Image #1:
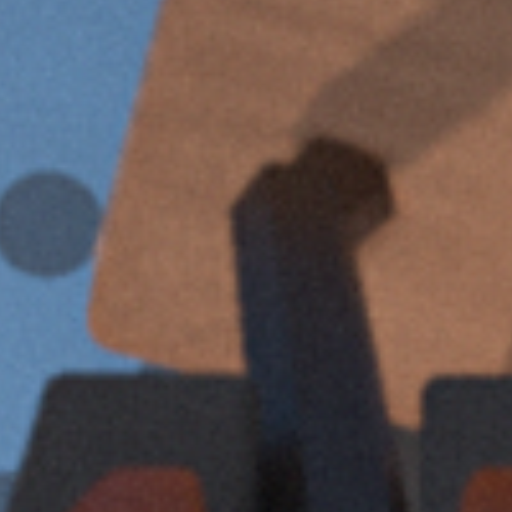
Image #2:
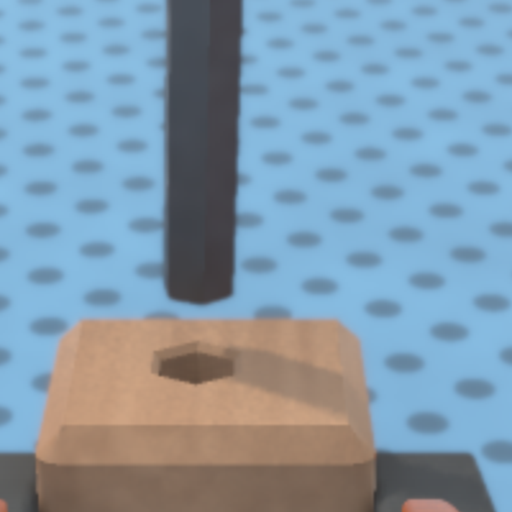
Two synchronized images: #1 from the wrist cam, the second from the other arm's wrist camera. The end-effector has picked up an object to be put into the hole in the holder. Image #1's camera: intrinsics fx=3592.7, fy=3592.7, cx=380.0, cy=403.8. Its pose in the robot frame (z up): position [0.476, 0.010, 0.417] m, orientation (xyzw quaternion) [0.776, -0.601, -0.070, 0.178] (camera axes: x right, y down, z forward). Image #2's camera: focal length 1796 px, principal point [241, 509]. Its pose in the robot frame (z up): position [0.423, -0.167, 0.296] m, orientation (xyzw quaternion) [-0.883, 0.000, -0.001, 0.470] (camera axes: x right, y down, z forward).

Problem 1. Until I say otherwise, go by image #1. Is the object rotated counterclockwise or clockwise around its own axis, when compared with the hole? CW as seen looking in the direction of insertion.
counterclockwise

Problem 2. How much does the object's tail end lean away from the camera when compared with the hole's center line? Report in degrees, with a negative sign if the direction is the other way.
-1

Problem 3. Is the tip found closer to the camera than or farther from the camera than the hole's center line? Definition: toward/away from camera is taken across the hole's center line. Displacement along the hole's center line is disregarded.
closer

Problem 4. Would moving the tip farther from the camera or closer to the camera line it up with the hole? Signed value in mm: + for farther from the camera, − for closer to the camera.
1.0

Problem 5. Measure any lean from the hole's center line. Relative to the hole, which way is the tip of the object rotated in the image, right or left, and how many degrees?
Left, 2 degrees

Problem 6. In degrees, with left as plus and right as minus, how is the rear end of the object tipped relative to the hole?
-2°
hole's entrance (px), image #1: [334, 199]
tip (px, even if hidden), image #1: [288, 212]
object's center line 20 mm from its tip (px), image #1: [304, 316]
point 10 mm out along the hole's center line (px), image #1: [338, 250]
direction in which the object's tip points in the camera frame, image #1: [-0.06, -0.32, 0.95]
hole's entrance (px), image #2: [196, 362]
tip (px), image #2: [198, 292]
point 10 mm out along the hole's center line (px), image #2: [195, 258]
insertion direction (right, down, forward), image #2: [0.00, 0.87, 0.49]
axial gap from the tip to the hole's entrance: 5.5 mm
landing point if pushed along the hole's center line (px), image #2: [198, 348]
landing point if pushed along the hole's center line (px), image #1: [288, 185]
